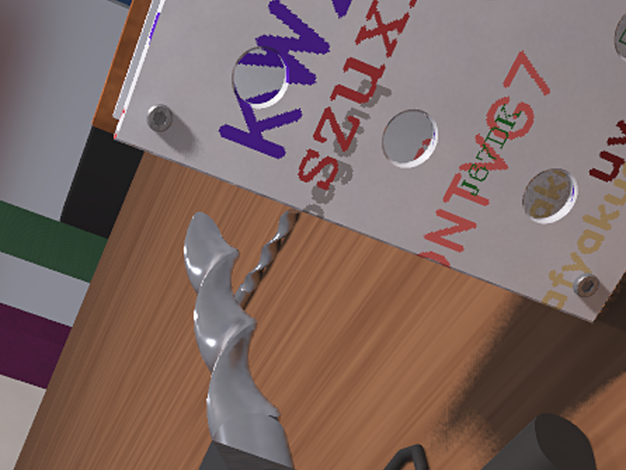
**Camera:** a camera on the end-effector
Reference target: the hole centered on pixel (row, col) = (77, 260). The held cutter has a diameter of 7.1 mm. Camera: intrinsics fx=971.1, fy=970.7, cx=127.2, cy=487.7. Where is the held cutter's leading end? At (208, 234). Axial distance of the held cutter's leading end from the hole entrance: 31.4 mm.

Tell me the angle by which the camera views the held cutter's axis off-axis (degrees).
25 degrees
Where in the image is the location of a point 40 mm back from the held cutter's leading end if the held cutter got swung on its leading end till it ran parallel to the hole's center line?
(246, 349)
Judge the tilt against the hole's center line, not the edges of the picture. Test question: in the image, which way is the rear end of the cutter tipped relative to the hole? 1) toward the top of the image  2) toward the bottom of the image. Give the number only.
2
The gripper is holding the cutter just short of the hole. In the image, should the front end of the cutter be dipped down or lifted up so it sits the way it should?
down
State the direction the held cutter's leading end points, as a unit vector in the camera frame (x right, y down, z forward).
[-0.02, -0.62, 0.78]
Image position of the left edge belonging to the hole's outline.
(234, 77)
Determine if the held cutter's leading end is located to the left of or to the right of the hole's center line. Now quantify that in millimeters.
left, 10.1 mm
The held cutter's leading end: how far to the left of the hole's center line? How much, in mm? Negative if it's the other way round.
10.1
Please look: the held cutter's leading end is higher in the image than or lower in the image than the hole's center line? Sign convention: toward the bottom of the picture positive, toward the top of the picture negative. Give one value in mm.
15.2
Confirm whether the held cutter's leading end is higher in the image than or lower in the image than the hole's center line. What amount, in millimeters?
lower, 15.2 mm
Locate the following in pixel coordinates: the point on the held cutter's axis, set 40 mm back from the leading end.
(241, 405)
